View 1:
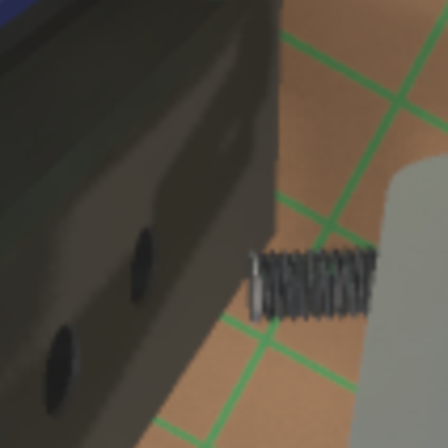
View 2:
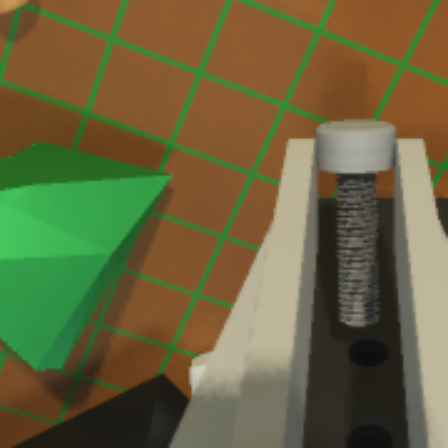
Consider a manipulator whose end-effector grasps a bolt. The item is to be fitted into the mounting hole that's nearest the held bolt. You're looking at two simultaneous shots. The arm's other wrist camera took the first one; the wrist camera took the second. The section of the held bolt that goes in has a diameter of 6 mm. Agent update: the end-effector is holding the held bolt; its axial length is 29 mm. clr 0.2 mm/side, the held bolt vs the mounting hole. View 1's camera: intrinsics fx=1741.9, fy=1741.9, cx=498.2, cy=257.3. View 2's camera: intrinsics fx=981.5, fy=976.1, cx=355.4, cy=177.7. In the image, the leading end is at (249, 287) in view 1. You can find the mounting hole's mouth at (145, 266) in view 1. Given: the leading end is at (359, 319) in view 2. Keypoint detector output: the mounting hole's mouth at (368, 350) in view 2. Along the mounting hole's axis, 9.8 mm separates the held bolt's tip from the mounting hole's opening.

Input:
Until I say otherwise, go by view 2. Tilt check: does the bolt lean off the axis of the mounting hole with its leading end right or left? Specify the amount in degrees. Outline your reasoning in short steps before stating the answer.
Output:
Leading end at (359, 319)
20 mm back along its center line: (356, 187)
If it were straight, that would be at (359, 207)
The difference has a component of 3.5 px left
At about 7.17 px/mm, that's 3.5 / 7.17 = 0.5 mm
Its back end leans asin(0.5 / 20) = 1° that way, so its leading end points right
Answer: right, 1°
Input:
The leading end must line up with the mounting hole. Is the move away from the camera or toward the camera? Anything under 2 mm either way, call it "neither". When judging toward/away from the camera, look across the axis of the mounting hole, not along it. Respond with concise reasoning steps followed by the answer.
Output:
View 2: leading end at (359, 319), mounting hole at (368, 350)
View 1: leading end at (249, 287), mounting hole at (145, 266)
Let g be the gap along the axis, d the offset away from view 2's camera, and s the offset to the right in view 2
s ≈ -1.4 mm
In view 2 it looks 4.5 mm out along the axis: 0.74 g + 0.68 d = 4.5
In view 1 it looks 8.2 mm out along the axis: 0.96 g + 0.26 d + 0.12 s = 8.2
Solving: g = 9.8 mm, d = -4.1 mm
Answer: away
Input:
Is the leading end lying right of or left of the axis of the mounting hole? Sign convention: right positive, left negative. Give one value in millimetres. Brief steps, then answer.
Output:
Leading end at (359, 319), mounting hole at (368, 350)
Gap along the axis ≈ 9.8 mm
Pushed straight in, it lands at (359, 368)
Its miss has a component of 8.8 px left
Scale that way ≈ 6.49 px/mm
Offset = 8.8 / 6.49 = 1.4 mm
Answer: -1.4
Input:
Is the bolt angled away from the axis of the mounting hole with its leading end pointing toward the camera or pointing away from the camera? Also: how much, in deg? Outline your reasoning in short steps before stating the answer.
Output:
If it were straight, the bolt would be seen about 49° from end-on
It's seen about 71° from end-on
Its back end leans 71 - 49 = 22° away from the camera, so its leading end points toward the camera
Answer: toward, 22°
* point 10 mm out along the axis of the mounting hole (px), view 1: (265, 282)
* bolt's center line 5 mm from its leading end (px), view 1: (313, 284)
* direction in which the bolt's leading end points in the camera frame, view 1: [-0.97, 0.05, -0.23]
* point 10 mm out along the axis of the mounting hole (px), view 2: (368, 300)
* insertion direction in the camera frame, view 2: [0.00, 0.84, 0.54]
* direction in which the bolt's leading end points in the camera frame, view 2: [0.02, 0.98, 0.19]
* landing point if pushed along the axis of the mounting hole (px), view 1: (128, 271)
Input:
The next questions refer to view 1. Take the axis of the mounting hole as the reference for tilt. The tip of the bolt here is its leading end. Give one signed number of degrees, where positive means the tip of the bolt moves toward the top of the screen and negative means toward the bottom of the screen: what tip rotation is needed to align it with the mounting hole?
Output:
10
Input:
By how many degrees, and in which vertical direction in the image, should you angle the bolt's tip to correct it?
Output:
10° up
